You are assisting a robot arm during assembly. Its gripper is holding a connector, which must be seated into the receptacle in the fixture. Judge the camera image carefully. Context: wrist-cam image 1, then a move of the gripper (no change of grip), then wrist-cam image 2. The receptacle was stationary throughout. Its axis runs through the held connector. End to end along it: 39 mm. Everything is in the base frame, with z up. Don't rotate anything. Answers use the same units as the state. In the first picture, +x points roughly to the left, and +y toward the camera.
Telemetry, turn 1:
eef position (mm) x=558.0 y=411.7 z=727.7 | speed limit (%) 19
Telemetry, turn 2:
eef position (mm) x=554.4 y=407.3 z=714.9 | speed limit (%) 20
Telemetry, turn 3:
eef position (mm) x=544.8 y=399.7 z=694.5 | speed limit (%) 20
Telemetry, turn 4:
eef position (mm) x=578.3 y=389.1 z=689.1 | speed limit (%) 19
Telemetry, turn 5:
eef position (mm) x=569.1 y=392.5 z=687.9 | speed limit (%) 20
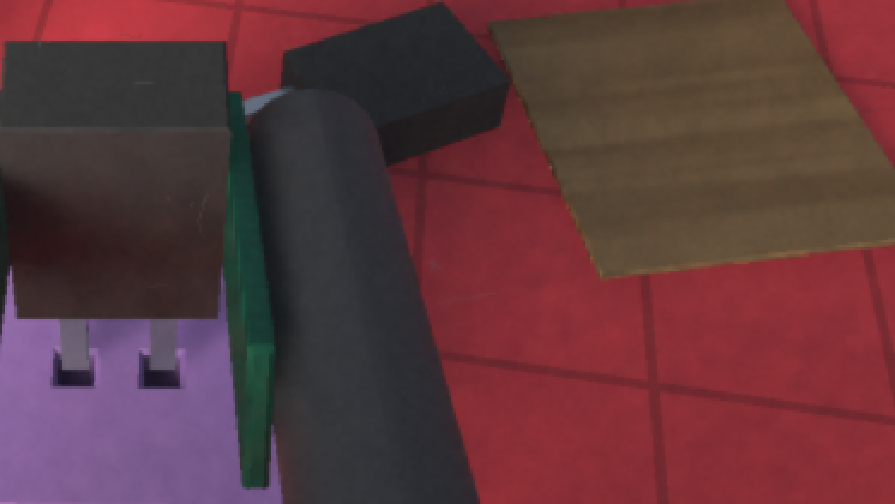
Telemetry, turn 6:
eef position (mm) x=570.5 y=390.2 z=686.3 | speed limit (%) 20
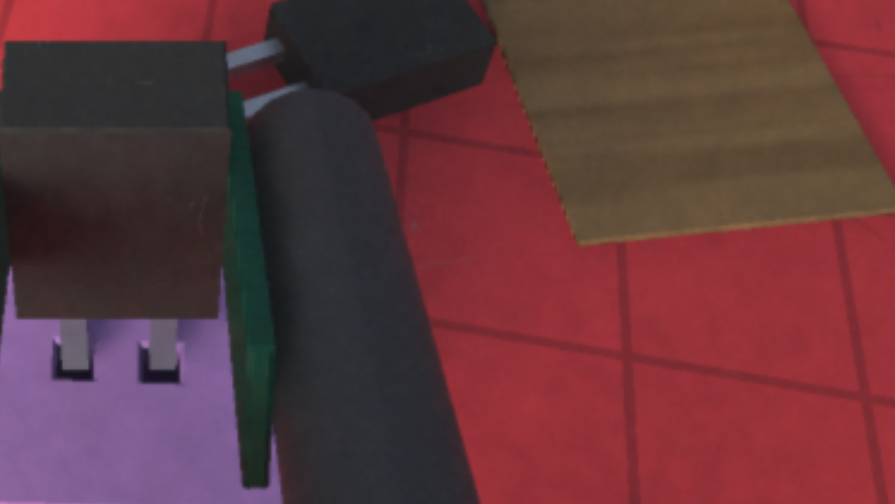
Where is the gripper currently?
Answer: x=570.5 y=390.2 z=686.3

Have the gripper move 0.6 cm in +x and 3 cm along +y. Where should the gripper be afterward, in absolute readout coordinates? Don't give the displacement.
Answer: x=576.5 y=420.2 z=686.3

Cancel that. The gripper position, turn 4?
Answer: x=578.3 y=389.1 z=689.1
